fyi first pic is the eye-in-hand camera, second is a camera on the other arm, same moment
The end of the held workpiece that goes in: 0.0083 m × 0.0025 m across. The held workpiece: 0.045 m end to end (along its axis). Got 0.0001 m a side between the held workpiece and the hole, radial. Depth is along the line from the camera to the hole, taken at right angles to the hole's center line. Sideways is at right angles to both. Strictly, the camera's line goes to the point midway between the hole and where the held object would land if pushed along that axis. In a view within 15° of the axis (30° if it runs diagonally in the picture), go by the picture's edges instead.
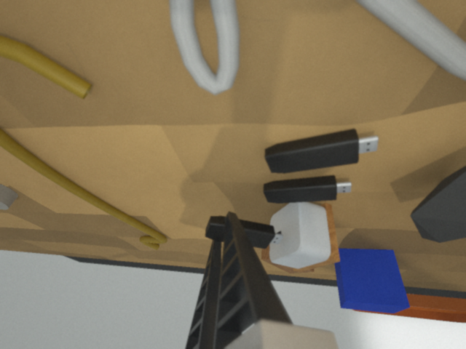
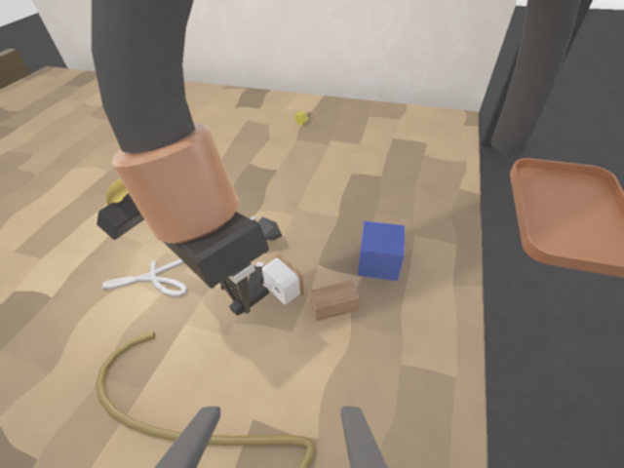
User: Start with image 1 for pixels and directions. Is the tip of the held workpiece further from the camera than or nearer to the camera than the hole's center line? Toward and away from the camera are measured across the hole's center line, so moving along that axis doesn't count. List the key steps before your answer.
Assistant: Image 1: tip at (280, 239), hole at (277, 234)
Image 2: tip at (270, 283), hole at (277, 290)
Let g be the gap along the axis, d the offset away from image 1's camera, and s the offset downward in image 1
s ≈ 2.3 mm
In image 1 it looks -2.0 mm out along the axis: 0.88 g + 0.47 d = -2.0
In image 2 it looks -9.7 mm across the axis (down is positive): 0.99 d - 0.13 s = -9.7
Solving: g = 2.8 mm, d = -9.5 mm
So: Nearer
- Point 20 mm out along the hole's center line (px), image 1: (249, 227)
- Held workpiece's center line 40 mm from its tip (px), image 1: (215, 227)
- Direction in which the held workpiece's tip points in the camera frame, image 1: [0.95, 0.22, 0.22]
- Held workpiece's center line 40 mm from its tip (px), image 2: (237, 308)
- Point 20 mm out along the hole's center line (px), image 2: (261, 302)
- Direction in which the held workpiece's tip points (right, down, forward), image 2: [0.71, -0.50, 0.50]
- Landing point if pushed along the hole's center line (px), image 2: (272, 282)
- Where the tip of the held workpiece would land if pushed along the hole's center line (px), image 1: (284, 240)
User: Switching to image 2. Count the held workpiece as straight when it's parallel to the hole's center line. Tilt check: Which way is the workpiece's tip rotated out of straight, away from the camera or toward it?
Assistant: The tip is rotated 4° away from the camera.
